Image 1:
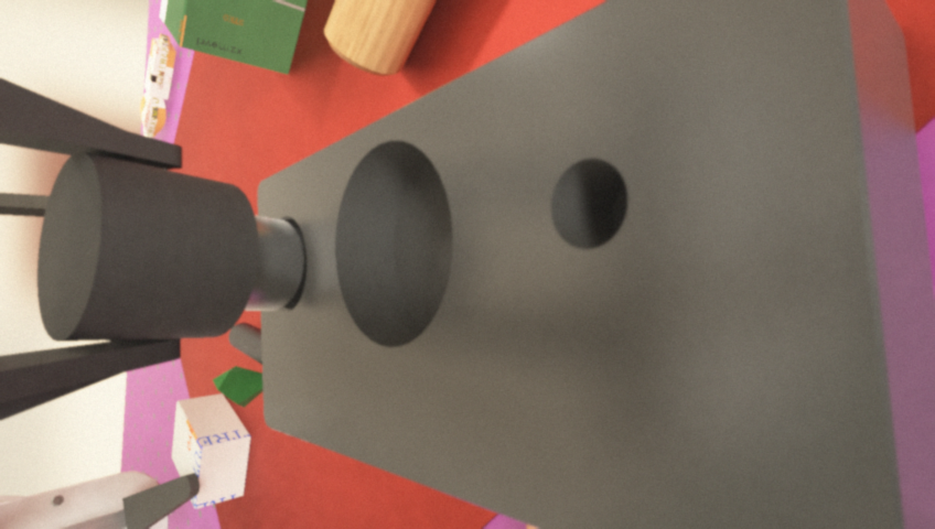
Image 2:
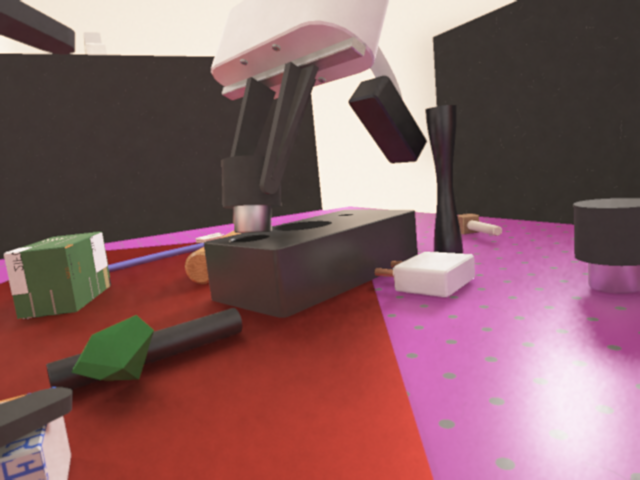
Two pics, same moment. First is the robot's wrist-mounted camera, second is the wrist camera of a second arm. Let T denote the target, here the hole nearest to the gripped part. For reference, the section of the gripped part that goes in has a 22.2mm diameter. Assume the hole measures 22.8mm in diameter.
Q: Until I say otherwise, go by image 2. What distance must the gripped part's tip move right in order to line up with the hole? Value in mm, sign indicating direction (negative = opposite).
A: -2.5
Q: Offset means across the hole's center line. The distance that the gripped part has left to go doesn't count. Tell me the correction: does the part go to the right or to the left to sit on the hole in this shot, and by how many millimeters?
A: To the left, 2.5 millimeters
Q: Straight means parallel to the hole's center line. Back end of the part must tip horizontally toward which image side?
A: Left
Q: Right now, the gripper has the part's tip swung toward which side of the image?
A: Left
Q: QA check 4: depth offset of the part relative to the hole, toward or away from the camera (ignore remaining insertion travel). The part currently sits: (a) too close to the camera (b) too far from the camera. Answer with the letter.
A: b
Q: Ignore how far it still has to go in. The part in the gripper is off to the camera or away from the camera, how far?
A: Away from the camera, 1.2 mm.
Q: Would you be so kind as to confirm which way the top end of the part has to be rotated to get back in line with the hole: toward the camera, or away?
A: Toward
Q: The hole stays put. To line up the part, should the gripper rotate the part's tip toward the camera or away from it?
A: Rotate the tip 9° away from the camera.
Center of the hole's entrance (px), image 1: [285, 263]
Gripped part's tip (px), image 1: [277, 265]
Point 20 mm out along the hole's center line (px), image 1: [199, 263]
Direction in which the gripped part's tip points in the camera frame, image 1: [0.61, 0.09, 0.79]
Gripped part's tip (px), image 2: [253, 232]
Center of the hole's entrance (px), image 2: [249, 238]
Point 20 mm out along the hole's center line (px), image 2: [245, 204]
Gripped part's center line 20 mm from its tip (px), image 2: [252, 198]
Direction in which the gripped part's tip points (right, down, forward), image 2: [0.03, 1.00, -0.02]
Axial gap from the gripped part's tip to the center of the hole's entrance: 3.2 mm
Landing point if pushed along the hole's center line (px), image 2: [253, 237]
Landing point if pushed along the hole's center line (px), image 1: [290, 265]
